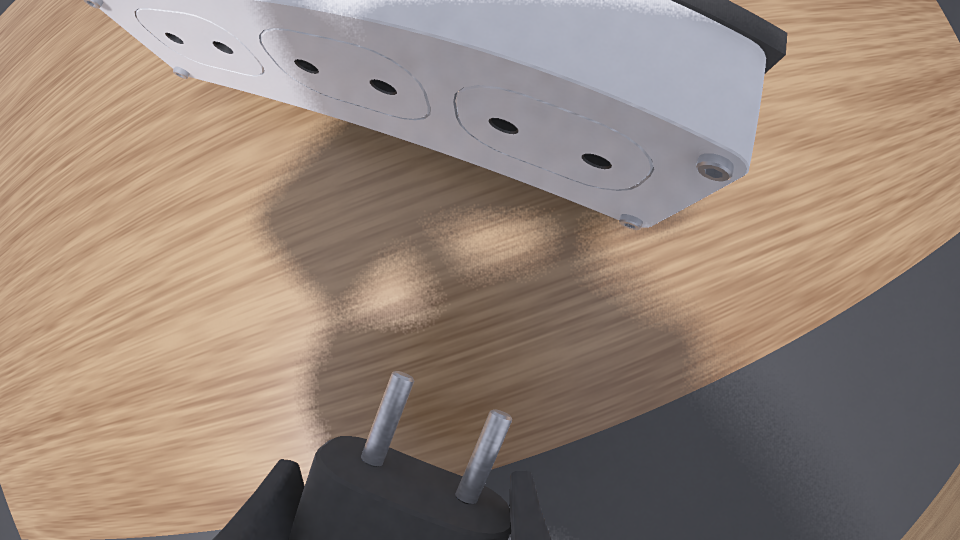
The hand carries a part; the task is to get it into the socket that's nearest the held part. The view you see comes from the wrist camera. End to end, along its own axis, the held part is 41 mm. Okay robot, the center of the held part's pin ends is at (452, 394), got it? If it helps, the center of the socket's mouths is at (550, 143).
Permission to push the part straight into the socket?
Yes. It's lined up and straight, so push it straight in.
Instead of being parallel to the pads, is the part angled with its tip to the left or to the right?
Right
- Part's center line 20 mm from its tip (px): (415, 488)
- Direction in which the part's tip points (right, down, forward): [0.36, -0.93, 0.08]
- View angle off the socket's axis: 68 deg
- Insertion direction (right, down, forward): [0.36, -0.93, 0.08]
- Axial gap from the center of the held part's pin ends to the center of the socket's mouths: 50.0 mm
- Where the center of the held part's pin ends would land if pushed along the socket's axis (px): (550, 143)
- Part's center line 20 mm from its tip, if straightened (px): (415, 488)
